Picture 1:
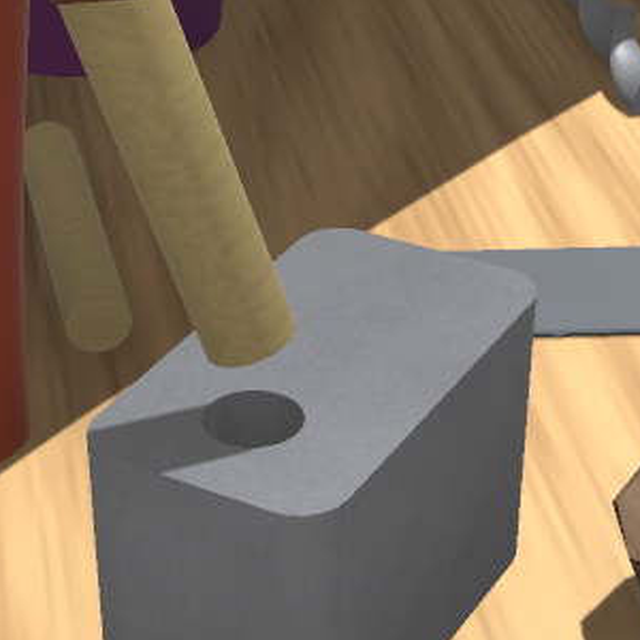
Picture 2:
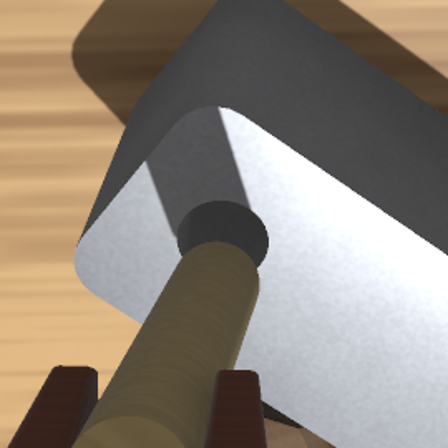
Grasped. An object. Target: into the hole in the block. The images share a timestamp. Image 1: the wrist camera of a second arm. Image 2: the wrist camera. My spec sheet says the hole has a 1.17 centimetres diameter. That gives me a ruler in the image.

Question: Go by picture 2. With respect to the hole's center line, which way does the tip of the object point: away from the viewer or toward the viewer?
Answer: away
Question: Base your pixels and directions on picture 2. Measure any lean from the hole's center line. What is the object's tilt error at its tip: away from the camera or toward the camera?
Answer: The tip is off by 18° away from the camera.
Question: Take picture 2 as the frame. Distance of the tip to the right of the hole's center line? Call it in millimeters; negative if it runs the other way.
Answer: 0.5
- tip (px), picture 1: (250, 338)
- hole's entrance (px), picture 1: (253, 418)
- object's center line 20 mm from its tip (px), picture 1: (188, 186)
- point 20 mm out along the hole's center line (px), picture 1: (250, 263)
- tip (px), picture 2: (216, 284)
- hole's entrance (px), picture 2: (222, 240)
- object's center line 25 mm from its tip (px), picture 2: (188, 345)
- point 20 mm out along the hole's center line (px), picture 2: (201, 330)
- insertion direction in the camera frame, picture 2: [-0.02, -0.37, 0.93]
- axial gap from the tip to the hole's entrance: 10.3 mm
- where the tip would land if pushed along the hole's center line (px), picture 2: (226, 240)
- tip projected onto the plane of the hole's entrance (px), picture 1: (252, 416)
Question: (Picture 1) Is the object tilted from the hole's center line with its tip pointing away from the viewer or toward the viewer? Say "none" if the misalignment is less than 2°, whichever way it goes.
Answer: none
